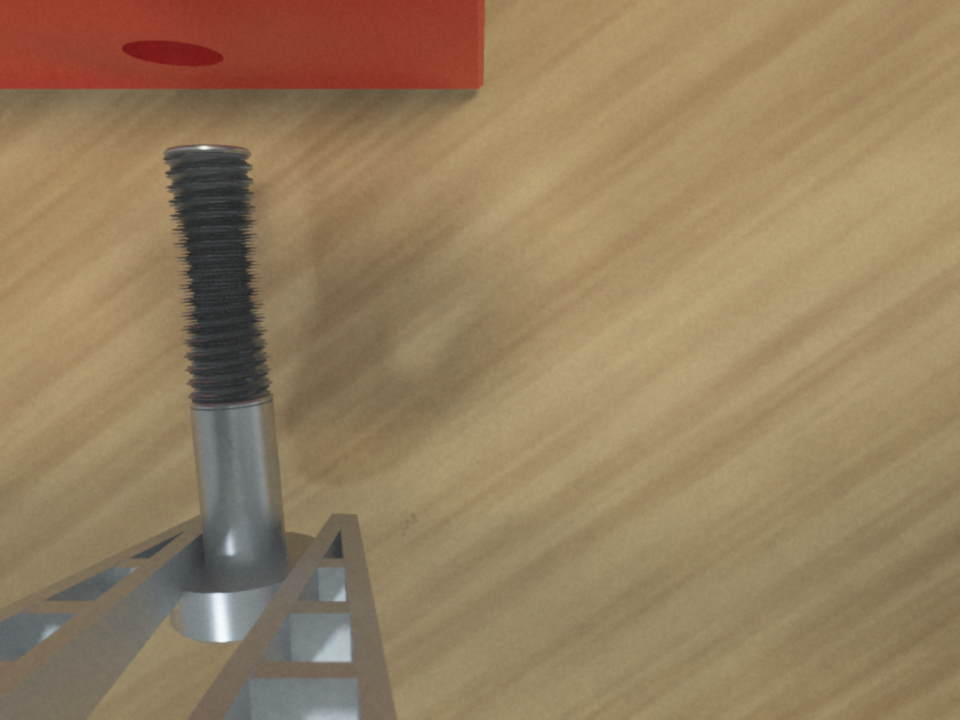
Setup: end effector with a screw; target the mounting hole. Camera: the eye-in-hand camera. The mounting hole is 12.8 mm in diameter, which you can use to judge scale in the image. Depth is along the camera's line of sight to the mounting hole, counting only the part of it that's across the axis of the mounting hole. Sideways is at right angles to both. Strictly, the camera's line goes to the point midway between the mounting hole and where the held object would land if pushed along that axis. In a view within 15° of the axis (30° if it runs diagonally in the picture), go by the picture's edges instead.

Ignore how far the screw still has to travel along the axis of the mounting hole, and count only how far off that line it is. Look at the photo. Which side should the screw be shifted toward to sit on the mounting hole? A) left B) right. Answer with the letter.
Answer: A

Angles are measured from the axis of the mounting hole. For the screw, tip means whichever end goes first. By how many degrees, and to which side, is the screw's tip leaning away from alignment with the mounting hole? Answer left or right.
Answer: 3 degrees, left
